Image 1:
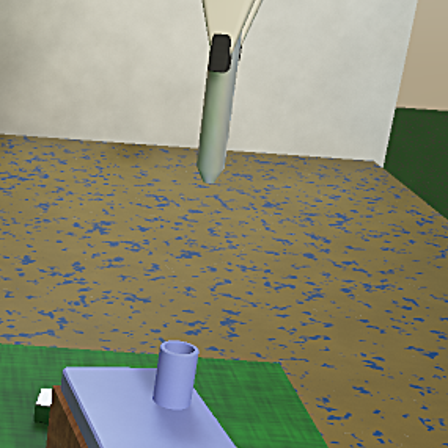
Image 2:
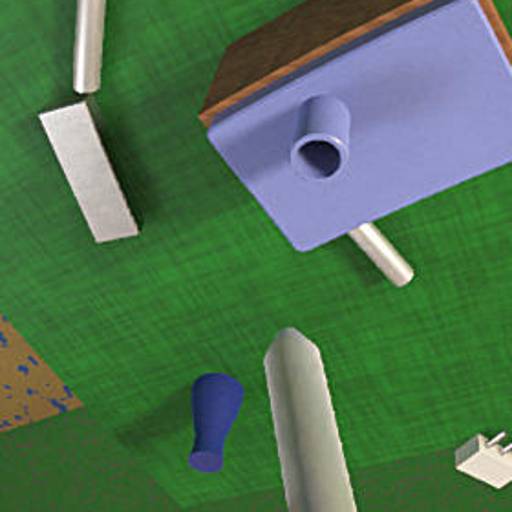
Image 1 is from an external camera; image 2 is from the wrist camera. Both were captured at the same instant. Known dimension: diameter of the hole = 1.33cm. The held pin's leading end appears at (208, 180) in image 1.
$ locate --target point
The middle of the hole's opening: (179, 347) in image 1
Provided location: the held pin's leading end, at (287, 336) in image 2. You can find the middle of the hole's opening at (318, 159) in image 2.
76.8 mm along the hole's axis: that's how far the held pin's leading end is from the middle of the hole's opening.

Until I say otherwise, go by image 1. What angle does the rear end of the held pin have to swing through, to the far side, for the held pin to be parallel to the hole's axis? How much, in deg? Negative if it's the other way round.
12
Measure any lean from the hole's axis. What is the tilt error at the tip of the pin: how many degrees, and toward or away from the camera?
12° away from the camera
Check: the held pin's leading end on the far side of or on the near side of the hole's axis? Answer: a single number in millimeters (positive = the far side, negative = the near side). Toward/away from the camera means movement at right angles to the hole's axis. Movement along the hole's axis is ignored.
2.2
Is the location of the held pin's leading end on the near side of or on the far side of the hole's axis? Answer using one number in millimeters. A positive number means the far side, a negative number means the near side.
2.2
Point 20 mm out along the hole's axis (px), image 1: (185, 306)
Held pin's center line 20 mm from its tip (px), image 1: (213, 137)
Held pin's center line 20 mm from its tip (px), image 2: (301, 405)
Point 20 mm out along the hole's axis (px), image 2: (314, 196)
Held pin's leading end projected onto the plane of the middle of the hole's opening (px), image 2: (309, 155)
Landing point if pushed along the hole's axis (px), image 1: (183, 346)
